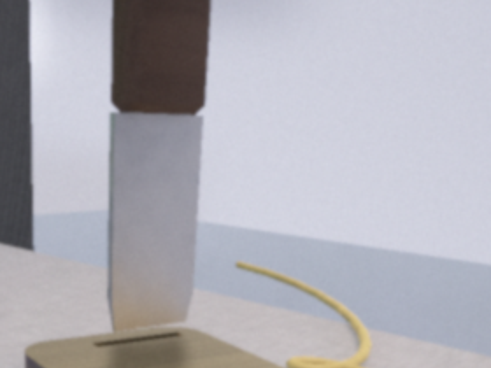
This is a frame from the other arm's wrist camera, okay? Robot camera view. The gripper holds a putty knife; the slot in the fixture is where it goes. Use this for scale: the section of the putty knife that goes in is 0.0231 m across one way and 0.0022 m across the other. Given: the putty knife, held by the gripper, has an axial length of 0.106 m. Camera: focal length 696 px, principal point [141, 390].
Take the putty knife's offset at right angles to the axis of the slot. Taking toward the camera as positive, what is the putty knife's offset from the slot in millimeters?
-3.7 mm
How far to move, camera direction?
3.7 mm toward the camera.
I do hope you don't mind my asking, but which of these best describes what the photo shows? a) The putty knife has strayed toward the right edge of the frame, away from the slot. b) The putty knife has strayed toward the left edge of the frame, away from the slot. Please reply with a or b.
a
